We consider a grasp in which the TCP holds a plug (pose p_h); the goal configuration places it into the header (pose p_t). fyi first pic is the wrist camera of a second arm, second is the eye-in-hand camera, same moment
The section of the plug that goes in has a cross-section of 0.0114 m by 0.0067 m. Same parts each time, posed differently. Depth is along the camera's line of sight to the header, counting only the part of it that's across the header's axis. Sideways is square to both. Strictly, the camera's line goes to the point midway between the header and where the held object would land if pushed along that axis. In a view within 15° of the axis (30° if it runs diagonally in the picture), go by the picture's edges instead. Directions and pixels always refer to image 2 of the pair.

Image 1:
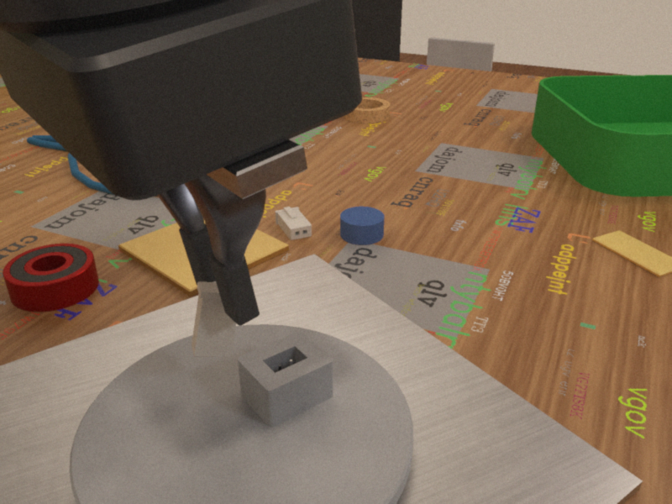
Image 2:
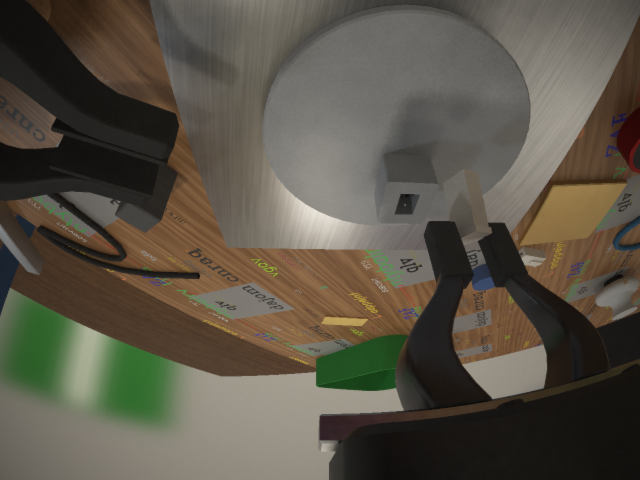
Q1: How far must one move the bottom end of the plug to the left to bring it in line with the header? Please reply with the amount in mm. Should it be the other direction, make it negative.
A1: 21.5

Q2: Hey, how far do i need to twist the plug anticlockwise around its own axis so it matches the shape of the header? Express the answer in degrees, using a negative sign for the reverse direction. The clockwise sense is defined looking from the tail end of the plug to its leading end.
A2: 18

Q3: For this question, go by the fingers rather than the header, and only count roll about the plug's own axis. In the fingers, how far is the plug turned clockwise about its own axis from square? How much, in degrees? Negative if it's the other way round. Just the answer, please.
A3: 18

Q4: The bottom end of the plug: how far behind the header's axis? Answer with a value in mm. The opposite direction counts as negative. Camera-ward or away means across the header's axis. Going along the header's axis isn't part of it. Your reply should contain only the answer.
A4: -9.4

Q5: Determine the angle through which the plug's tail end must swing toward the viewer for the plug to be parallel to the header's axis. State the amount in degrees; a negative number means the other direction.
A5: 14

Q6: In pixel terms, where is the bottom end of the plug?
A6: (460,177)

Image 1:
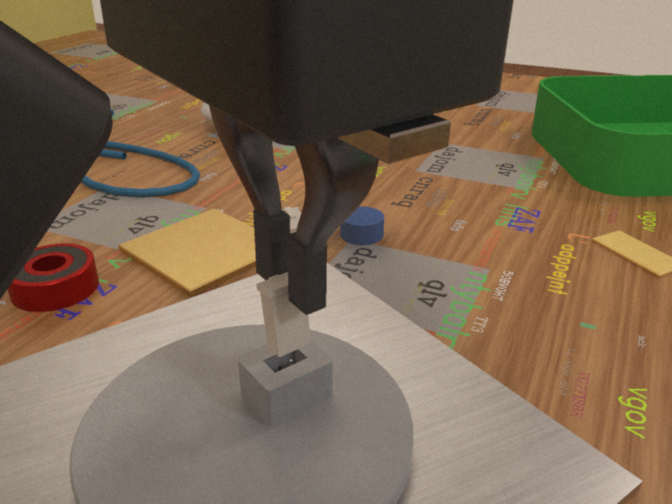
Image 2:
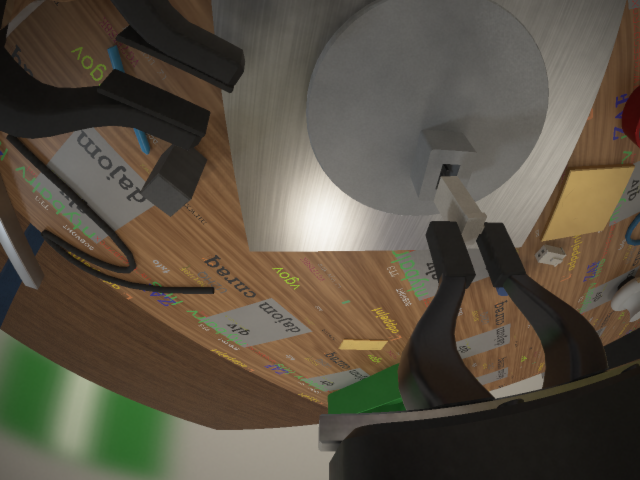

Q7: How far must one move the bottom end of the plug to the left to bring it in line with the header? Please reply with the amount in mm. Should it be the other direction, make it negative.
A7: -2.9

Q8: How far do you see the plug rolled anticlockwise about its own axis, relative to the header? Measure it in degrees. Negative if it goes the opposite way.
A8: 0

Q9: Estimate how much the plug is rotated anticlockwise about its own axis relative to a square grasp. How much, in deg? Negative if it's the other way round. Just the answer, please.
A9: 0

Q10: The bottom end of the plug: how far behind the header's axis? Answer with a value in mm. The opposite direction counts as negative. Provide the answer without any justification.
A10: -2.8

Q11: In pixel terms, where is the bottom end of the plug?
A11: (444,188)

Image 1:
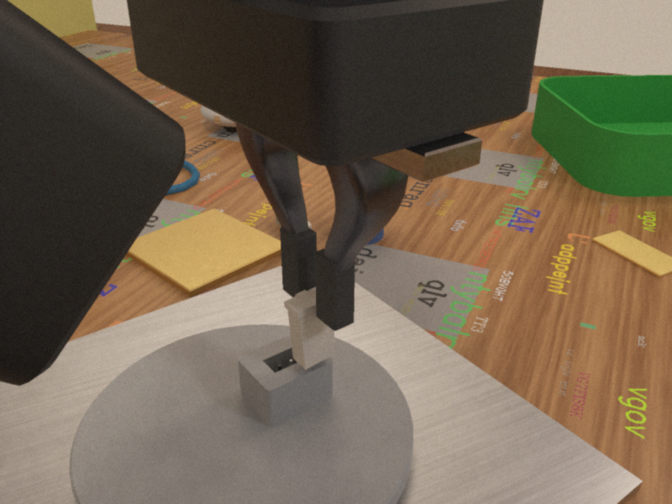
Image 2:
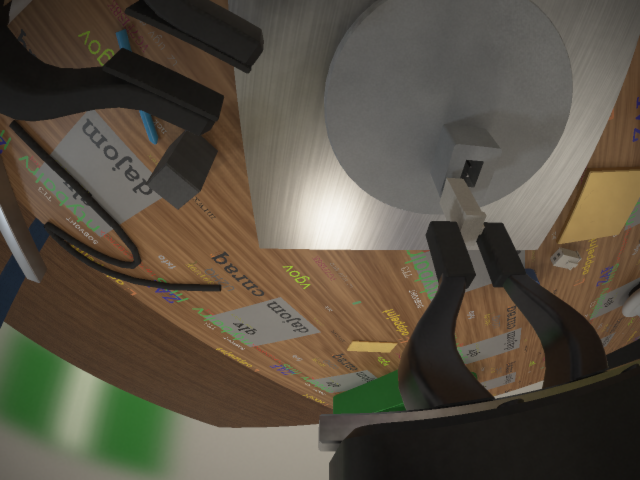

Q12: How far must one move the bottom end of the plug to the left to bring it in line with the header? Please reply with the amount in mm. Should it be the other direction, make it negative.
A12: -9.4

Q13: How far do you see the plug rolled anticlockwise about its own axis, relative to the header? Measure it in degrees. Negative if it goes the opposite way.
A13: 0

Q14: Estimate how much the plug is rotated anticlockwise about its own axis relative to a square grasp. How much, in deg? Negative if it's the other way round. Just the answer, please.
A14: 0

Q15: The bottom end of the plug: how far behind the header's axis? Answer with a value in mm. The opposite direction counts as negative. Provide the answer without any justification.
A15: 0.9

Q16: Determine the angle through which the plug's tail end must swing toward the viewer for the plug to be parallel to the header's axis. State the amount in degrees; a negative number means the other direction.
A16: -4

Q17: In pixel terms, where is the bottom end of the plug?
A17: (451,190)

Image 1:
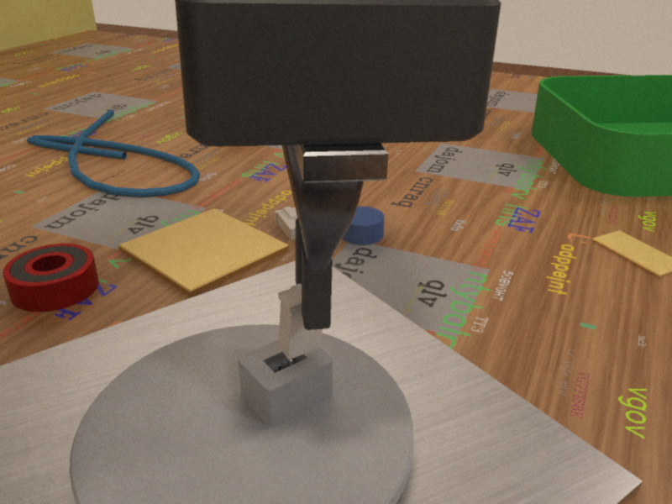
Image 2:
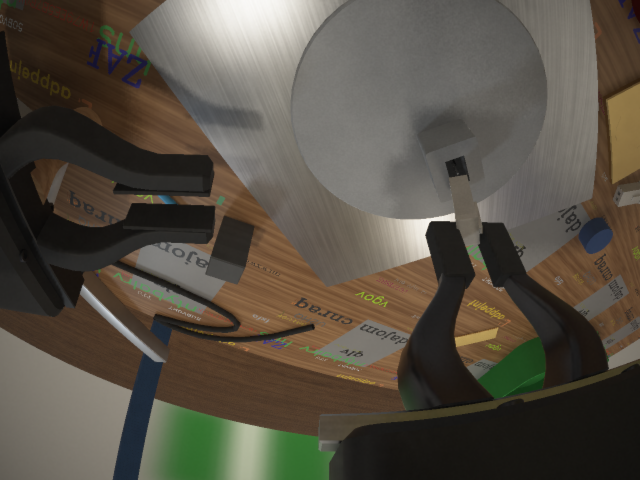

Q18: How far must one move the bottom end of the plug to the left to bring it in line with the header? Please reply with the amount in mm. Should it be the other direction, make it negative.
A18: -2.3

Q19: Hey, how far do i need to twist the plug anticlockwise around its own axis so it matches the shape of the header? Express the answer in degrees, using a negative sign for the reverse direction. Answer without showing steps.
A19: 4

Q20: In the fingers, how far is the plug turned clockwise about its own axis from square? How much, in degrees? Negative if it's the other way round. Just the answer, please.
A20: -24

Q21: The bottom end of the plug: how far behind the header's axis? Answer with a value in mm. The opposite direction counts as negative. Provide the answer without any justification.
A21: 4.2

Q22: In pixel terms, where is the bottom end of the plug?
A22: (459,187)

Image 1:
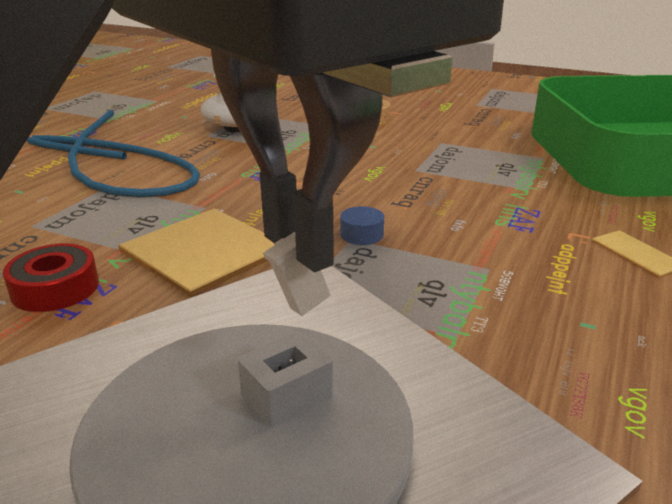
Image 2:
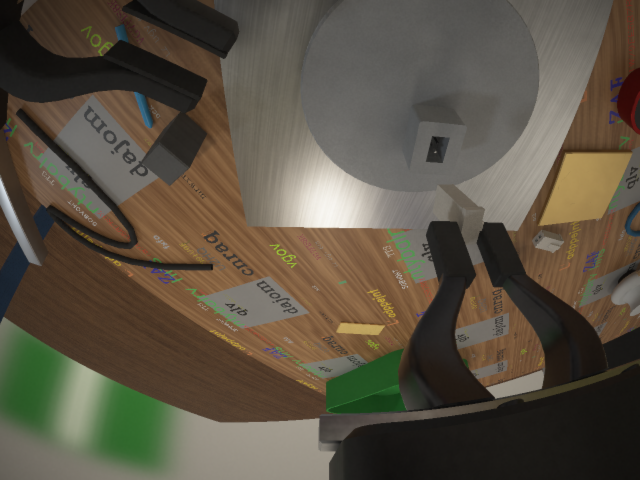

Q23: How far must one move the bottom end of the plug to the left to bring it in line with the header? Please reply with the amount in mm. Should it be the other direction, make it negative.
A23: -5.7

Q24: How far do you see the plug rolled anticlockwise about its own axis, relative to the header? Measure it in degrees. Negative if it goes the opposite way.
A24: 0

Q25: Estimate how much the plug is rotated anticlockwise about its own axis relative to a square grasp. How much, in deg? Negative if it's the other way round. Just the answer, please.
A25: 1

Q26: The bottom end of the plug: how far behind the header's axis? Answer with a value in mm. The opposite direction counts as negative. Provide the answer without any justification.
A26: 8.2

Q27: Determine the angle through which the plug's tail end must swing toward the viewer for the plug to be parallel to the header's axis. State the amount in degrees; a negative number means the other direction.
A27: -10

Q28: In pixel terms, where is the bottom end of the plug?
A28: (442,198)
